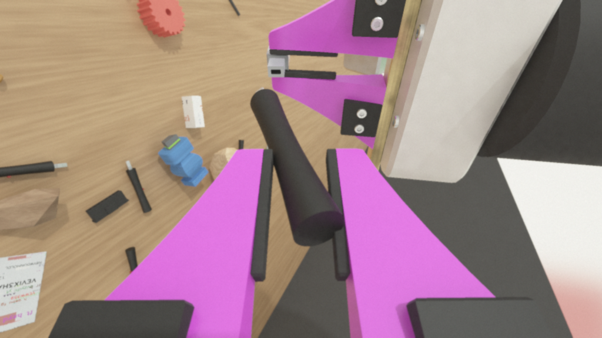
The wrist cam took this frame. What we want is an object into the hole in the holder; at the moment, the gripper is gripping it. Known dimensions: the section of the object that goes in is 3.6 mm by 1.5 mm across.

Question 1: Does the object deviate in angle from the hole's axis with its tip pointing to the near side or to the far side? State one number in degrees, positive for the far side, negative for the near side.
6
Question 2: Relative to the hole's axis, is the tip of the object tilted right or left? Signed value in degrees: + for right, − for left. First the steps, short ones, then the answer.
Tip at [259, 90]
50 mm back along its center line: [294, 172]
If it were straight, that would be at [234, 180]
The difference has a component of 56.8 px right
At about 4.34 px/mm, that's 56.8 / 4.34 = 13.1 mm
Its tail end leans asin(13.1 / 50) = 15° that way, so its tip points left
So: -15
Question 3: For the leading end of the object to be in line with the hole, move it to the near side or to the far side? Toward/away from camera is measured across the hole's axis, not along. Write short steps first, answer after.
Tip at [259, 90], hole at [275, 71]
Gap along the axis ≈ 13.8 mm
Pushed straight in, it lands at [263, 77]
Its miss has a component of 9.1 px to the far side
Scale that way ≈ 2.35 px/mm
Offset = 9.1 / 2.35 = 3.9 mm
So: near side
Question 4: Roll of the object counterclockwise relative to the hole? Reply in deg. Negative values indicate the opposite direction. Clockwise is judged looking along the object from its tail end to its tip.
30
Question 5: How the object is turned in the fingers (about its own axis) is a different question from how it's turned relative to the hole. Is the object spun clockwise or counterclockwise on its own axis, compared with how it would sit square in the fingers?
counterclockwise
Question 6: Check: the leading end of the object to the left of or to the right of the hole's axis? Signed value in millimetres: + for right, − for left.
-4.4
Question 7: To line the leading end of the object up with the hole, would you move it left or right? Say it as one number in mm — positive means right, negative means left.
4.4
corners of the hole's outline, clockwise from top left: [270, 69], [280, 69], [281, 74], [271, 74]
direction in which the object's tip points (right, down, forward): [-0.28, -0.61, 0.74]
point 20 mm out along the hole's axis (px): [272, 91]
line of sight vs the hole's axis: 20°
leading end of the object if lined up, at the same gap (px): [273, 84]
